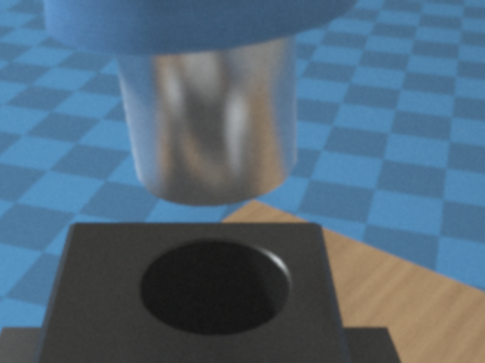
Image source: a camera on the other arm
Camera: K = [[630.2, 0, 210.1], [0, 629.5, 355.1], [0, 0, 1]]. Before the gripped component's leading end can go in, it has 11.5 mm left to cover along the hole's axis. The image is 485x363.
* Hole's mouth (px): (214, 282)
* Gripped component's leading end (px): (216, 168)
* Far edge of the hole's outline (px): (215, 239)
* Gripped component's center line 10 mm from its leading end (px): (207, 66)
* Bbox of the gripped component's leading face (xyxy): [142, 135, 292, 206]
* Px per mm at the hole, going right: 9.0
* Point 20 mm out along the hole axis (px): (215, 104)
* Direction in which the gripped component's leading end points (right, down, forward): [0.09, 0.73, 0.68]
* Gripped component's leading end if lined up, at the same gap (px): (215, 190)
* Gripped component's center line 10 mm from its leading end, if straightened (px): (217, 68)
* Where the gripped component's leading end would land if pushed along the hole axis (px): (216, 259)

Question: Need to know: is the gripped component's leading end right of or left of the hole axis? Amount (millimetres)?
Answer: Right, 0.1 mm

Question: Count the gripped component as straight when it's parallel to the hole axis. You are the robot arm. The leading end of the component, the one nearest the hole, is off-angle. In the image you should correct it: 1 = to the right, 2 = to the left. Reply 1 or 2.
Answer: 2

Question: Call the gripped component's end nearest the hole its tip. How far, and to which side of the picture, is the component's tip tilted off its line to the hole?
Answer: 5° to the right

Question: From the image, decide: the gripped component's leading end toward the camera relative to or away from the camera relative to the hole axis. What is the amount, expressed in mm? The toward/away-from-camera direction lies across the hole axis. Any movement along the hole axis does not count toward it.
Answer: Away, 4.3 mm

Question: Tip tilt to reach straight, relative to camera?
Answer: 2° away from the camera.

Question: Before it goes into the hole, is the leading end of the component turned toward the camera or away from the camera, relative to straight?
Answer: toward
